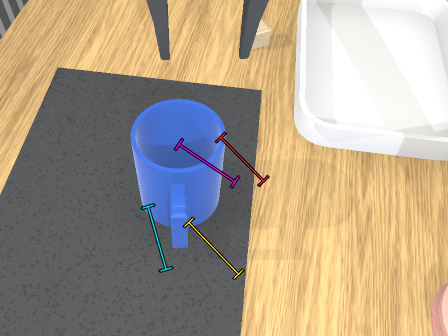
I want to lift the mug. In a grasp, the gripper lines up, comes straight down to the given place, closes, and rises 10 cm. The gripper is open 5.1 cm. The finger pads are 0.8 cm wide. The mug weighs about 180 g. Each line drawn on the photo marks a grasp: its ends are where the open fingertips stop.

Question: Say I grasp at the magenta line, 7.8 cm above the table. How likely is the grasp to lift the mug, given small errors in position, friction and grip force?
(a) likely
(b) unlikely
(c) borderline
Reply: a
